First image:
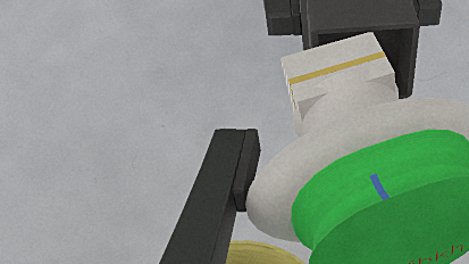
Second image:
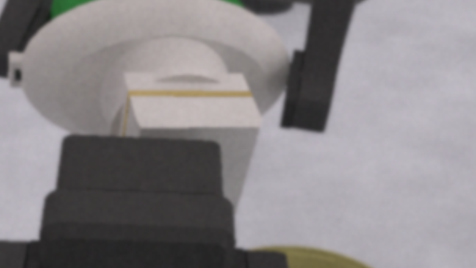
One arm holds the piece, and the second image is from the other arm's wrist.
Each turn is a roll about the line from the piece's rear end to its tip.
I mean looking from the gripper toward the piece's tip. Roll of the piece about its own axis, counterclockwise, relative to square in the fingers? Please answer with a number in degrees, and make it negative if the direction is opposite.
5.0
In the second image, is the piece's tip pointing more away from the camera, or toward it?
Toward
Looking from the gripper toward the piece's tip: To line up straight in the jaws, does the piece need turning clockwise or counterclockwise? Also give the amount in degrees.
5.0° clockwise
